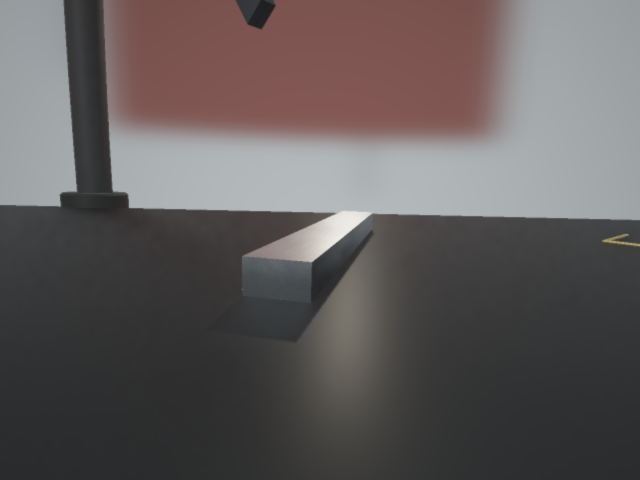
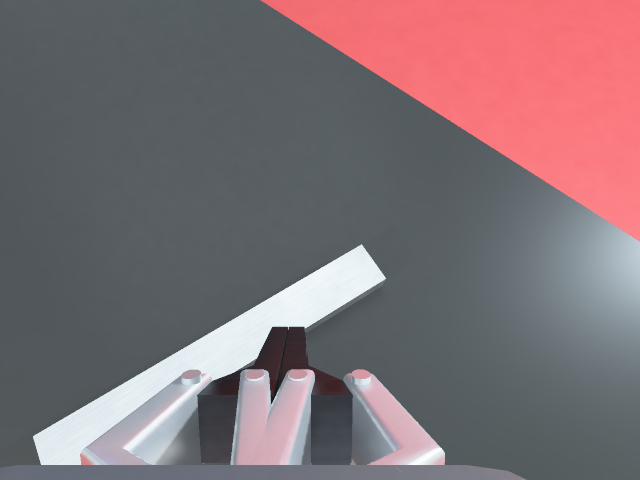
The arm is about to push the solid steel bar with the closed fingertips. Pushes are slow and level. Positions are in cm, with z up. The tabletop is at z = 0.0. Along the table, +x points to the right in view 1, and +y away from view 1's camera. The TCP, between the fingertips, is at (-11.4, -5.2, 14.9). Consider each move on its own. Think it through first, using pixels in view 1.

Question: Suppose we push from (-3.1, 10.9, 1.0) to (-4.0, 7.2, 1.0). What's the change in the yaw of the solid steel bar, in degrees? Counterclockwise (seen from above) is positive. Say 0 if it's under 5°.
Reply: Center of mass: (334, 237)
Path: (359, 217) to (354, 220)
Looking along the push, its line passes 0.1 cm right of the center of mass.
That leaves almost no lever to turn it.
Answer: 0

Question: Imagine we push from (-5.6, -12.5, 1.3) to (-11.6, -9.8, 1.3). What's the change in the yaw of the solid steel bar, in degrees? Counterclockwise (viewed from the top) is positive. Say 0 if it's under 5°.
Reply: Center of mass: (334, 237)
Path: (360, 260) to (244, 246)
Looking along the push, its line passes 8.5 cm left of the center of mass.
Pushing on the left turns it clockwise.
Answer: -24

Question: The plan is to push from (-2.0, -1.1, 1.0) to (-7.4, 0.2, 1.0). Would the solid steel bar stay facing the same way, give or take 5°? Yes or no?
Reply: Center of mass: (334, 237)
Path: (390, 233) to (321, 229)
Looking along the push, its line passes 2.7 cm right of the center of mass.
Pushing on the right turns it counterclockwise.
Answer: No

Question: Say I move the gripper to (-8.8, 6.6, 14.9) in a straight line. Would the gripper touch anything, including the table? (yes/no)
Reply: Path of the gripper's tip: (261, 15) to (310, 71)
Height above the table: 14.9 cm to 14.9 cm
Nothing is in the way.
Answer: no

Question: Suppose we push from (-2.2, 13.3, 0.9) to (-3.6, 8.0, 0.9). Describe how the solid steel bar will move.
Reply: Center of mass: (334, 237)
Path: (364, 215) to (357, 220)
Looking along the push, its line passes 0.1 cm right of the center of mass.
That leaves almost no lever to turn it.
Answer: It slides along with almost no turn.
